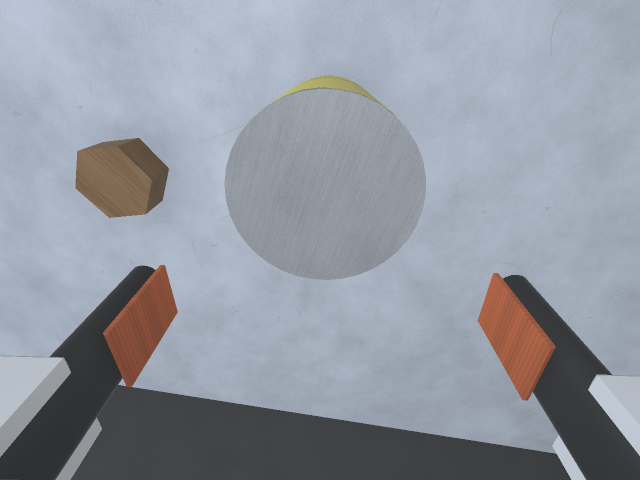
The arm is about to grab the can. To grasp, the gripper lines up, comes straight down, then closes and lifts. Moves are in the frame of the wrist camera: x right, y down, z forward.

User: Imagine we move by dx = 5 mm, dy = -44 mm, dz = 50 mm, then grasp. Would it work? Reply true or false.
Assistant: true
